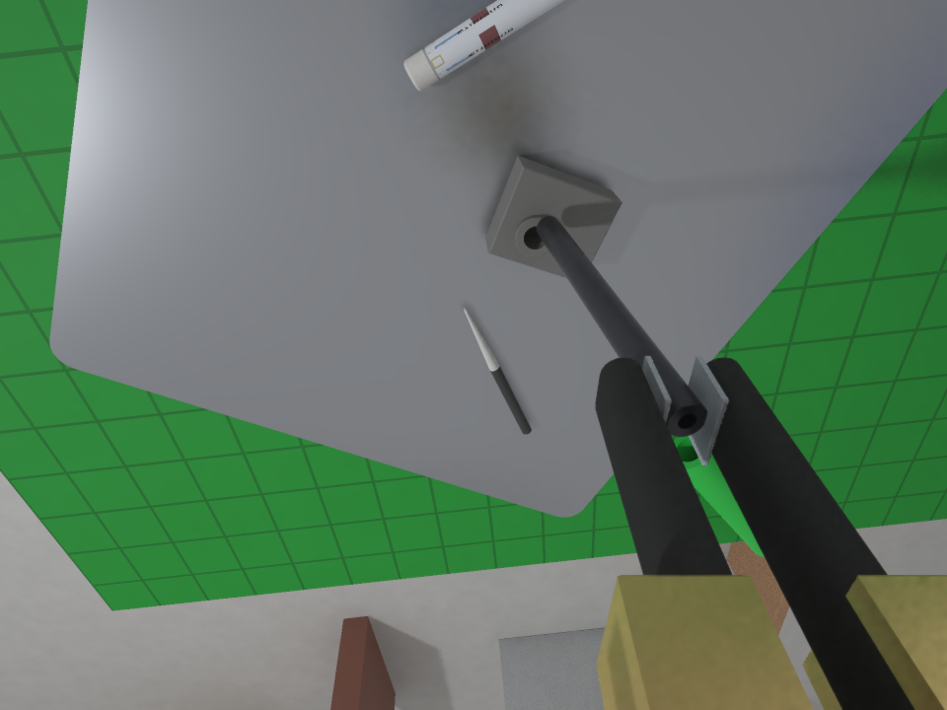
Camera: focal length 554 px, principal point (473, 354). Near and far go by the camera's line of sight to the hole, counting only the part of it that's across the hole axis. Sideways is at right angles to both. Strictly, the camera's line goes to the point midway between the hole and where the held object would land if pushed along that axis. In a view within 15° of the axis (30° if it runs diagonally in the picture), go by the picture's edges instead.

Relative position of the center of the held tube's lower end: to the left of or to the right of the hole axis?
right
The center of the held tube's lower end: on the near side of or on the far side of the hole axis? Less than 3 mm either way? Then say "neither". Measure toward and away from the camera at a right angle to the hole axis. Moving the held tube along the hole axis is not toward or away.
near side
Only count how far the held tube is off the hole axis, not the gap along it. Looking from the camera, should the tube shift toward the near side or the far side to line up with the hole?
Far side
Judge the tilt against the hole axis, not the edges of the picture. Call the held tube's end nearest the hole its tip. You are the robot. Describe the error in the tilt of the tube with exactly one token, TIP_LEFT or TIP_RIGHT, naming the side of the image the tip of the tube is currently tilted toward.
TIP_LEFT
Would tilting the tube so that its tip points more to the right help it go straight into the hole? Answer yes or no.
yes
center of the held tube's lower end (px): (548, 227)
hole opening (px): (535, 237)
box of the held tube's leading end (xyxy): [536, 215, 560, 239]
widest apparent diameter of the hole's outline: 25 px
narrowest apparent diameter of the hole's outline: 23 px
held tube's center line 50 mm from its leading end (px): (581, 273)
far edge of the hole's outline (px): (540, 248)
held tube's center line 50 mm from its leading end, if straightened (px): (570, 274)
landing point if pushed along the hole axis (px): (545, 222)
